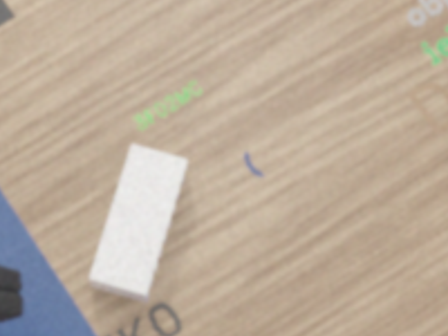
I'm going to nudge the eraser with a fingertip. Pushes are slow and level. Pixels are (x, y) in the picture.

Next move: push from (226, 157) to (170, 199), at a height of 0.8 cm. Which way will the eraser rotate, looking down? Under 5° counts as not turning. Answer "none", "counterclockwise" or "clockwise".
counterclockwise
